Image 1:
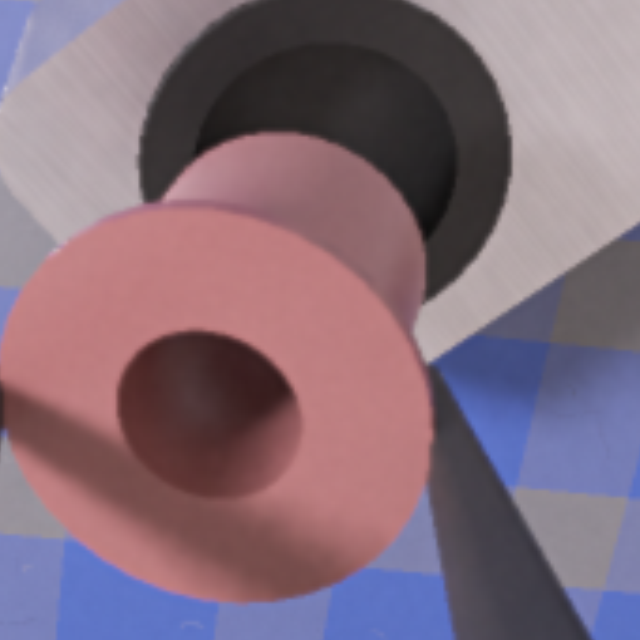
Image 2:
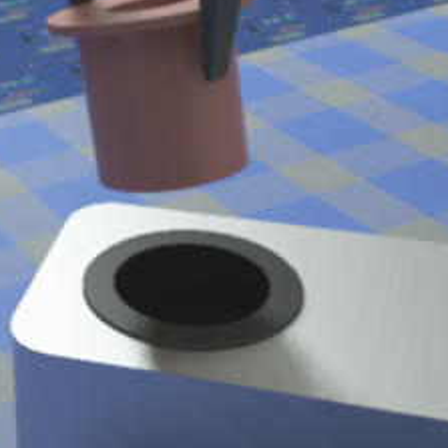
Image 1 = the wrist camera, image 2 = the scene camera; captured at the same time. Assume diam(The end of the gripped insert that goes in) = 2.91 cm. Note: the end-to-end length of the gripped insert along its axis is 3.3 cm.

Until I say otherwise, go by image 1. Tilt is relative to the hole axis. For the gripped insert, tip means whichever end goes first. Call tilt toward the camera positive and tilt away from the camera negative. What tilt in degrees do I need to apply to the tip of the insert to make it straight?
+3°

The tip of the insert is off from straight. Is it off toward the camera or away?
away

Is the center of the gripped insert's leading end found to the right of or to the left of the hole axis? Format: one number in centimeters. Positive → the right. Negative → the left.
-0.5

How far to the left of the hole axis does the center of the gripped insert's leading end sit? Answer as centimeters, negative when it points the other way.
+0.5

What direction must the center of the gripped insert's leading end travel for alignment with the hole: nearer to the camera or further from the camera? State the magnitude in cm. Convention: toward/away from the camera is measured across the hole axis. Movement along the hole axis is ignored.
0.0 cm

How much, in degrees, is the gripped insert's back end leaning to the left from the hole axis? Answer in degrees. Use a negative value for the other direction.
+14

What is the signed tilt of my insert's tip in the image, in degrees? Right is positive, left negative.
14°
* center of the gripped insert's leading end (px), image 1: (287, 264)
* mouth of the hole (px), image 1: (325, 169)
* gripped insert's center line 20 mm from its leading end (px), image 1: (242, 350)
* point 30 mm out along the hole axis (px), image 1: (343, 281)
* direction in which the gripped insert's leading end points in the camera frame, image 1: [0.25, -0.42, 0.87]
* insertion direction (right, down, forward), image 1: [0.00, -0.44, 0.90]
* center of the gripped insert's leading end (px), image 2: (172, 169)
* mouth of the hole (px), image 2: (190, 282)
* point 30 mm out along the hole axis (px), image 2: (196, 149)
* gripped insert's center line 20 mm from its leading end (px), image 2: (159, 69)
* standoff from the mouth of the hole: 2.4 cm
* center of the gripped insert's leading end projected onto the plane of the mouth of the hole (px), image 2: (169, 272)
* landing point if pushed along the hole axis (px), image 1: (279, 177)
